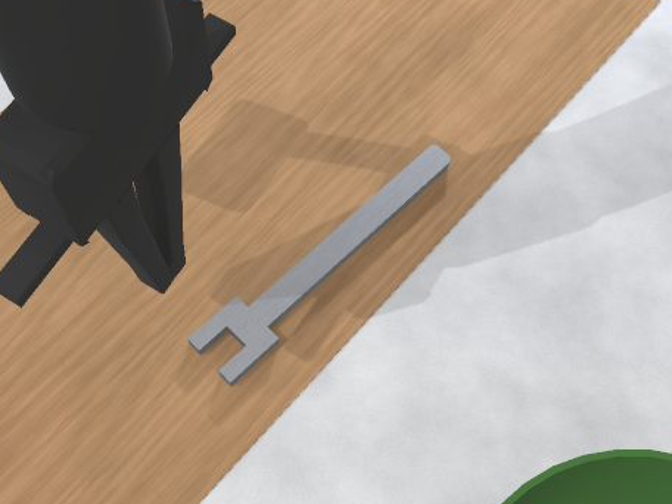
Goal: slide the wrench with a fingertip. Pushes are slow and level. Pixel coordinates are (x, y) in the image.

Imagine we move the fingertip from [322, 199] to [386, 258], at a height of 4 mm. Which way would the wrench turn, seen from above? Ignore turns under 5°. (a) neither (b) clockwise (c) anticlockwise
b
